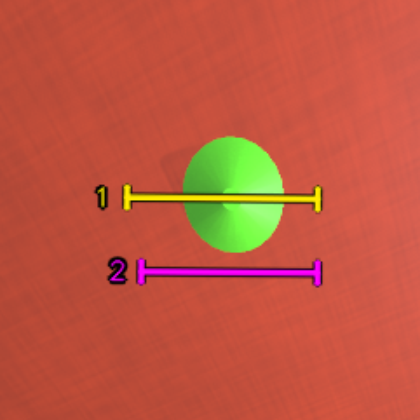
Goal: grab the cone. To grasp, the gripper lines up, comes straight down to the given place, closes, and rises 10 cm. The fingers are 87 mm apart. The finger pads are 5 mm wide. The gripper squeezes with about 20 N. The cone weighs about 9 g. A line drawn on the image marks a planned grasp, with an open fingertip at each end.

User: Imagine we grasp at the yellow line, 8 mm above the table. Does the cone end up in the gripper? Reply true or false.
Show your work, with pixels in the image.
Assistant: Open fingertips: (127, 197) and (317, 199)
Way in: clear.
The fingers overlap it by 6 mm from their tips.
They meet a corner or a slope.
That's too steep for friction to hold.
Answer: false
